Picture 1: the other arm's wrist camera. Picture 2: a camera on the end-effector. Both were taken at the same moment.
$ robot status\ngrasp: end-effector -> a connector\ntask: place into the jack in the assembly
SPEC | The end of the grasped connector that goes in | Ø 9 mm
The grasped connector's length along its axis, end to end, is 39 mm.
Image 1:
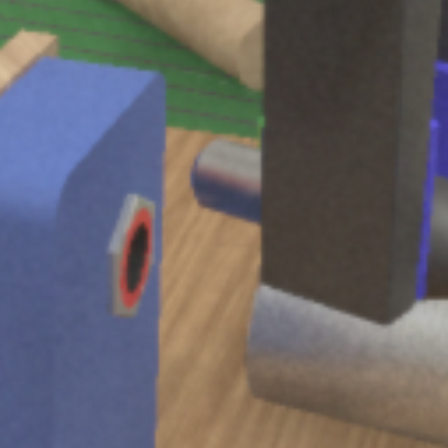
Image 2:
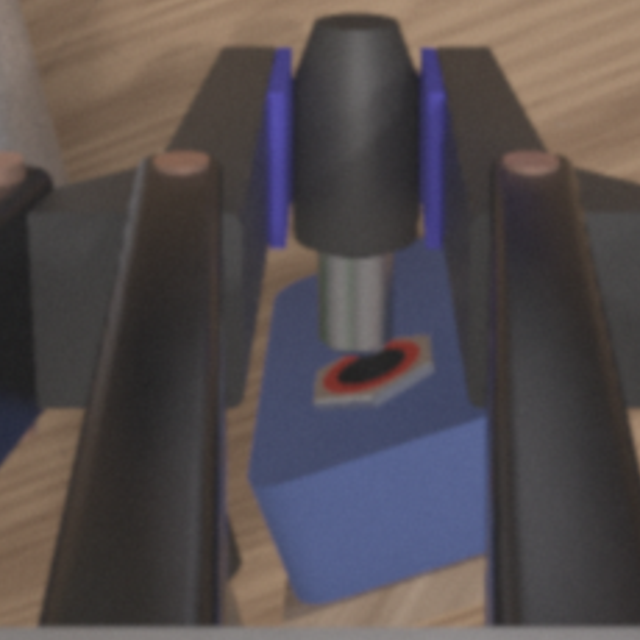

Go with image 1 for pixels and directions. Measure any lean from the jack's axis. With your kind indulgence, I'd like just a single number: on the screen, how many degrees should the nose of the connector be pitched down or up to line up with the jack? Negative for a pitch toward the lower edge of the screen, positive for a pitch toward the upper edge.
-8°
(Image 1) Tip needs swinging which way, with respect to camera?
Toward the camera.
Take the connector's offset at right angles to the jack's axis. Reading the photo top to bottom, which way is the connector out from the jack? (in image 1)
Toward the top
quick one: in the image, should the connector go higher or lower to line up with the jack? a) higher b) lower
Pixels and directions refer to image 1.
b
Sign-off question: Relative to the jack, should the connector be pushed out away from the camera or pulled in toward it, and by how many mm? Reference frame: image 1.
Out away from the camera, 7.7 mm
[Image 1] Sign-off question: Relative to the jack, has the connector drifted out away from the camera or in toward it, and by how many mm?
In toward the camera, 7.7 mm
